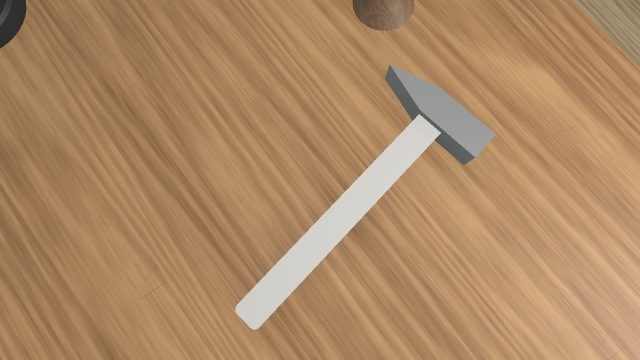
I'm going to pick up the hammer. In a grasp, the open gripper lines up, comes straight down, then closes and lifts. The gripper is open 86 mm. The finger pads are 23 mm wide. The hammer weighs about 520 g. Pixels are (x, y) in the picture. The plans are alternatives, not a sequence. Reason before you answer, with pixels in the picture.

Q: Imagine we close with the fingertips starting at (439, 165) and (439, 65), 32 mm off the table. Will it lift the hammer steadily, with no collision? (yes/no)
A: Way in: clear.
Between the pads: nothing. They close 5 mm short of it.
Answer: no

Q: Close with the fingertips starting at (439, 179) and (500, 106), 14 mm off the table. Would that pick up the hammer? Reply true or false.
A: Way in: clear.
The fingers overlap it by 13 mm from their tips.
Width at the pads: 26 mm
Once gripped, the pads press on it head-on.
Weight: about 520 g
Center of mass: (429, 129), 37 mm horizontally from the middle of where it's gripped
The pads can hold that.
Answer: true

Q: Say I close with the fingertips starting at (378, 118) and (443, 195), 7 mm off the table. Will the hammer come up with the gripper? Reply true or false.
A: Way in: clear.
The fingers overlap it by 13 mm from their tips.
Width at the pads: 28 mm
Once gripped, the pads press on it head-on.
Weight: about 520 g
Center of mass: (429, 129), 26 mm horizontally from the middle of where it's gripped
The pads can hold that.
Answer: true

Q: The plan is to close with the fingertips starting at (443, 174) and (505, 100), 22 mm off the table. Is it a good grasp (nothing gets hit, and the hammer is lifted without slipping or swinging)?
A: Way in: clear.
The fingers overlap it by 5 mm from their tips.
Width at the pads: 26 mm
Once gripped, the pads press on it head-on.
Weight: about 520 g
Center of mass: (429, 129), 36 mm horizontally from the middle of where it's gripped
The pads can hold that.
Answer: Yes.
